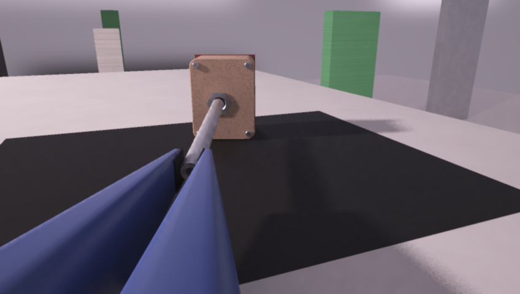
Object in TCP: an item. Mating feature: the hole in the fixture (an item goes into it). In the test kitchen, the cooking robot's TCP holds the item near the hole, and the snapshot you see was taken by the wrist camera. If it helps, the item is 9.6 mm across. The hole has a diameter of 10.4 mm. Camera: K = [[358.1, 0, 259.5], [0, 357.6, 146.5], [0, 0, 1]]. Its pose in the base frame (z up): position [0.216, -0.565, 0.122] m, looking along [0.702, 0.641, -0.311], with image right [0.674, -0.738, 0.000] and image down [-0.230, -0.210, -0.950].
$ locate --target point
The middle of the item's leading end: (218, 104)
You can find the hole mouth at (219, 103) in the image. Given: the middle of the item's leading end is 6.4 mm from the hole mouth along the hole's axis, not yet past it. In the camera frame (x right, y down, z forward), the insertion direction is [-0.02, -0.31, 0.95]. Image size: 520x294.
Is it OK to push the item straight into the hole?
Not yet. Shift the item 1 mm down in the image. Then guide it straight in.
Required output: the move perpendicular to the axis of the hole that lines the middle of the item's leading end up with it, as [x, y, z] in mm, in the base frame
[0.2, -0.2, -0.7]
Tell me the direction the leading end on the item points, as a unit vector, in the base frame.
[0.73, 0.69, 0.02]
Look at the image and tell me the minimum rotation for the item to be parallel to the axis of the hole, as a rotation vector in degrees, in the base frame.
[-1, 1, 0]
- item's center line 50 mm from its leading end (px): (211, 120)
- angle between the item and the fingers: 2 degrees
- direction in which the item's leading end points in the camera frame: [-0.02, -0.33, 0.94]
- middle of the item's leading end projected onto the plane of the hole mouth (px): (218, 103)
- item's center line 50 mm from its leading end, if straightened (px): (211, 118)
